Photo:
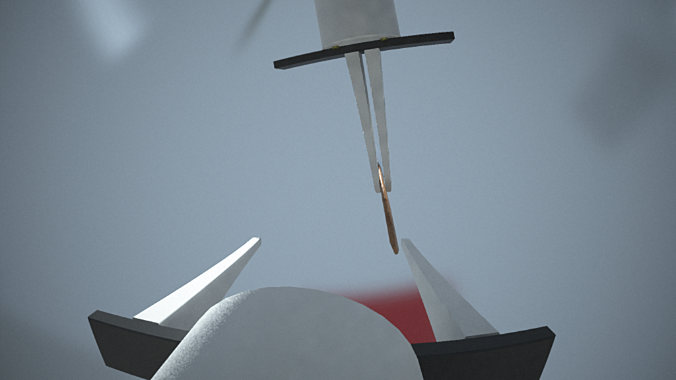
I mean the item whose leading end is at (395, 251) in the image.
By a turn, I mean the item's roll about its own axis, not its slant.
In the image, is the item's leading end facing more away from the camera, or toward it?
Toward
